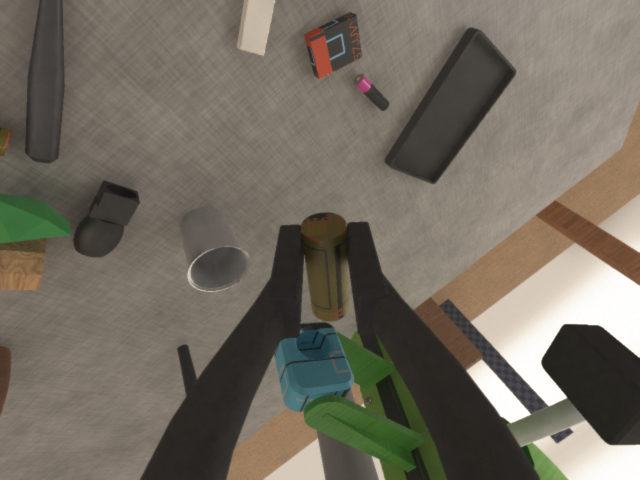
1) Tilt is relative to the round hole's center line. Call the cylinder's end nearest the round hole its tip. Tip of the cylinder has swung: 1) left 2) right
2

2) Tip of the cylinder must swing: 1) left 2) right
1

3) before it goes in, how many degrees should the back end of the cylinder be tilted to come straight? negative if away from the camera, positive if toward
-9°

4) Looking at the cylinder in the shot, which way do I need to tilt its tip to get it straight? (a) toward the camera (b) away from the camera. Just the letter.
a

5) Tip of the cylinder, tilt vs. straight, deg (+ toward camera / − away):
-9°

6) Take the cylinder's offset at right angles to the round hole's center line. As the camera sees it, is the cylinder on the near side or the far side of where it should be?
the far side
